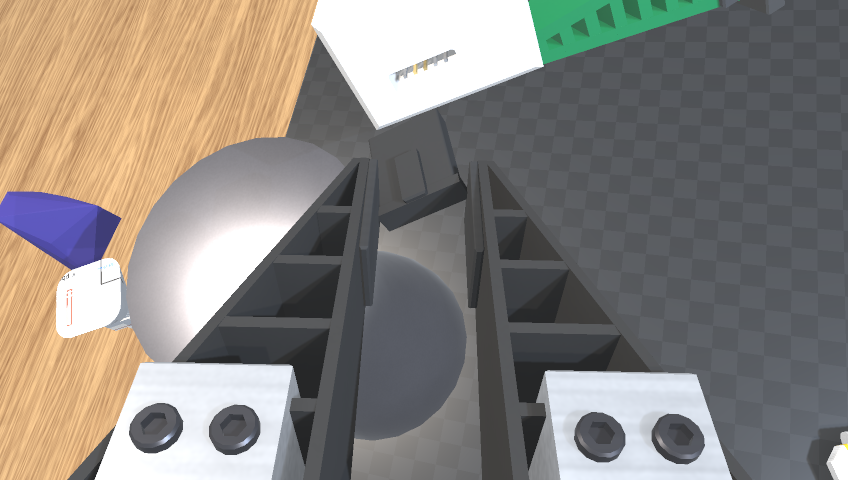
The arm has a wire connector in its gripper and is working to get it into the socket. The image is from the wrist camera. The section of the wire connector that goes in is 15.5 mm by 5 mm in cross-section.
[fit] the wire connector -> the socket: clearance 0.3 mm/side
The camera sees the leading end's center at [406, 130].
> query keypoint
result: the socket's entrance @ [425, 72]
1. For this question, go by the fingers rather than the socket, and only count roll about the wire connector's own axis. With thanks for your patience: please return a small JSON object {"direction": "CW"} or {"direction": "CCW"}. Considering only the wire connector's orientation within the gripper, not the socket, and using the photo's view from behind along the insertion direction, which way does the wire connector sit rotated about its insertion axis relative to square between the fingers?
{"direction": "CCW"}
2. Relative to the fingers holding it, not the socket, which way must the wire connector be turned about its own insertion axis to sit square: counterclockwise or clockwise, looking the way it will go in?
Clockwise
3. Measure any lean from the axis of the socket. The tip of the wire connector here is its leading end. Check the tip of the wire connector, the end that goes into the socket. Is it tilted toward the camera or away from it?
Toward the camera
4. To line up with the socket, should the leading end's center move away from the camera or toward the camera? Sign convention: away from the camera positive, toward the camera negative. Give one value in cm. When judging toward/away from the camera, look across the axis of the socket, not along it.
-0.20
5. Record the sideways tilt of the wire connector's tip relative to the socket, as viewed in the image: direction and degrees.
Left, 11°
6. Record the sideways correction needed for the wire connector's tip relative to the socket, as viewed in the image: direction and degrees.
Right, 11°
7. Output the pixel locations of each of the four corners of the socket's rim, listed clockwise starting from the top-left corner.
[387, 75], [453, 48], [463, 69], [398, 95]
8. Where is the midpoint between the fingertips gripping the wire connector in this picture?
[422, 190]
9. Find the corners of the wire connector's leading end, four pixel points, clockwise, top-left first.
[367, 138], [436, 106], [445, 122], [379, 153]
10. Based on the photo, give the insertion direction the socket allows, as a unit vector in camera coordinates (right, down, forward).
[0.01, -0.72, 0.69]
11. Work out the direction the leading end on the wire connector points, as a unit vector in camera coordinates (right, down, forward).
[-0.17, -0.81, 0.57]
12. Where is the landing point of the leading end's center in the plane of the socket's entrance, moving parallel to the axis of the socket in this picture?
[409, 79]
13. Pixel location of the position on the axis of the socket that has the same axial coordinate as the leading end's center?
[424, 123]
